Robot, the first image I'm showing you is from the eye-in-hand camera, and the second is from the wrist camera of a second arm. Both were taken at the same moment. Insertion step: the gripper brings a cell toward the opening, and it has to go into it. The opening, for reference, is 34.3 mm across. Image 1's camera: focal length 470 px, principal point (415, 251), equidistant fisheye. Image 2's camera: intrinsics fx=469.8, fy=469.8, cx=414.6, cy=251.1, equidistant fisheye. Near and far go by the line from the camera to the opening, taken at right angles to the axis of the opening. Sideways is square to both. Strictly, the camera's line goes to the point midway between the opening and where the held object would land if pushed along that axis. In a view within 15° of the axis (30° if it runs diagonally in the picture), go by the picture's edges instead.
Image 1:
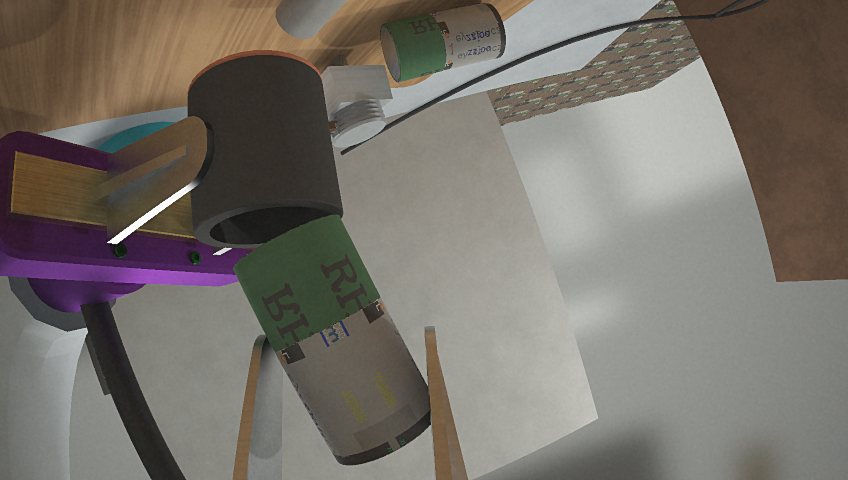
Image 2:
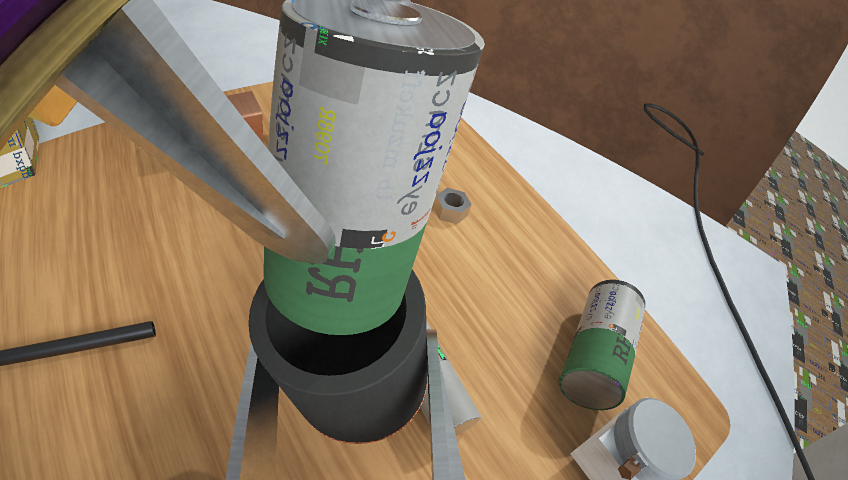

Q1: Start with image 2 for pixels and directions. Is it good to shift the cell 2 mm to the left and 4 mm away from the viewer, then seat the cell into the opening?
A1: No. That move goes the wrong way. Swing the cell's rear end 17.8 degrees to the left and 4.9 degrees toward the viewer, pivoting on its tip. Move the cell 2 mm to the left and 4 mm toward the viewer. Then guide it straight in.
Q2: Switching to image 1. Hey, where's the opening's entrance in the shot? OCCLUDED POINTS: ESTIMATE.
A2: (269, 227)
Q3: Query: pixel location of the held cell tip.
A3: (285, 241)
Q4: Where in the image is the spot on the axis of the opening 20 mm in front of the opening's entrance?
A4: (279, 296)
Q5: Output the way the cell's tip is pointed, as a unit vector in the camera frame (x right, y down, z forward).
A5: [-0.46, -0.89, 0.00]
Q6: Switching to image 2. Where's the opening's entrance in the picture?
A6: (334, 308)
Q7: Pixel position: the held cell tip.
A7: (334, 278)
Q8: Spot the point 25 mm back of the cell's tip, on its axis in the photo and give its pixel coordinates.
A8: (349, 192)
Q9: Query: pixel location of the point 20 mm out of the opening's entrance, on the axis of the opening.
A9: (317, 259)
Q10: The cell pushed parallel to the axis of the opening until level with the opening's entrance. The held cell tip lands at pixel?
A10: (338, 291)
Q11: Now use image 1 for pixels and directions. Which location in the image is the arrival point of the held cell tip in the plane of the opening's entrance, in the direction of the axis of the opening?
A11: (283, 222)
